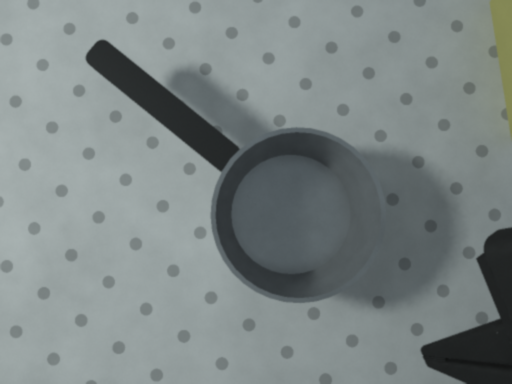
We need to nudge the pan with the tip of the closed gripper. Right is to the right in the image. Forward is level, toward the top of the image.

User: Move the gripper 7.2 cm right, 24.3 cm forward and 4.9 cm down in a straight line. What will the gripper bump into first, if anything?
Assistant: Nothing
